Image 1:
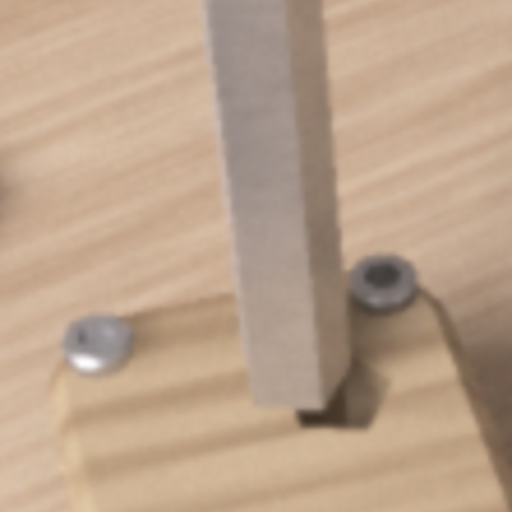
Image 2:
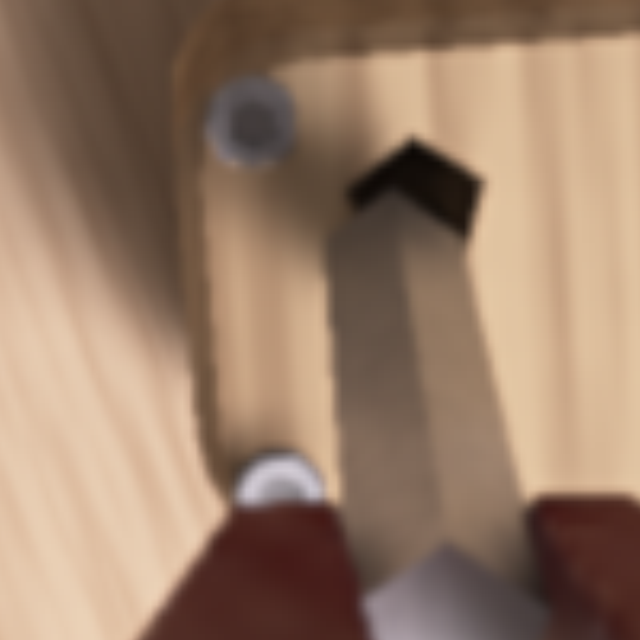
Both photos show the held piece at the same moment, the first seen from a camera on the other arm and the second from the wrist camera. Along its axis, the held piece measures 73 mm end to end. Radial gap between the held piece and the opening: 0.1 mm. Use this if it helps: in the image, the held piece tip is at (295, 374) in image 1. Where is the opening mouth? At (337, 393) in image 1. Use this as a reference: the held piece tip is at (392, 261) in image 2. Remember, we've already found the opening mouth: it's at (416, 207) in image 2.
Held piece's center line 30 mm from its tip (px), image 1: (266, 100)
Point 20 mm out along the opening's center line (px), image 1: (325, 226)
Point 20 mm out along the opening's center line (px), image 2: (443, 279)
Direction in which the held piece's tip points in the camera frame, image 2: [0.02, -0.17, 0.99]
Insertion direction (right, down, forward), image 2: [-0.02, -0.16, 0.99]
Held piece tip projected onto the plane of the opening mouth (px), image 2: (390, 256)
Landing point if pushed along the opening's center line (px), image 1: (296, 384)
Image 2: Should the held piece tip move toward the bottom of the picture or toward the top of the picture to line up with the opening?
Up
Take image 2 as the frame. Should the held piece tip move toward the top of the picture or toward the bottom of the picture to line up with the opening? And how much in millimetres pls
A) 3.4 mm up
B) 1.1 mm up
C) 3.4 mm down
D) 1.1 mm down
A
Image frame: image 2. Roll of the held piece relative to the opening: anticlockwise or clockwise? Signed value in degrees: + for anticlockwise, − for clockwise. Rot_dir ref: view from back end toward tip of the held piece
-3
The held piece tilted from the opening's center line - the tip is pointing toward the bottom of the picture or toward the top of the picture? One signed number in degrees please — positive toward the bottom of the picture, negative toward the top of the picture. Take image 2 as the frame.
0
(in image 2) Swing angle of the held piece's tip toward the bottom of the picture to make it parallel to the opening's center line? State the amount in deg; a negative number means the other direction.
0
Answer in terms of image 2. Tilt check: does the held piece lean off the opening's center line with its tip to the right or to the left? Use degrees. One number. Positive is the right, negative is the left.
+2
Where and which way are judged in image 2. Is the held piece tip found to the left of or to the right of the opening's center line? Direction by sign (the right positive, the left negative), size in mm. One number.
-1.7
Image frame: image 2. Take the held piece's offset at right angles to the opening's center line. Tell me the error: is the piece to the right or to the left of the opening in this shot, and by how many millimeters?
To the left, 1.7 millimeters
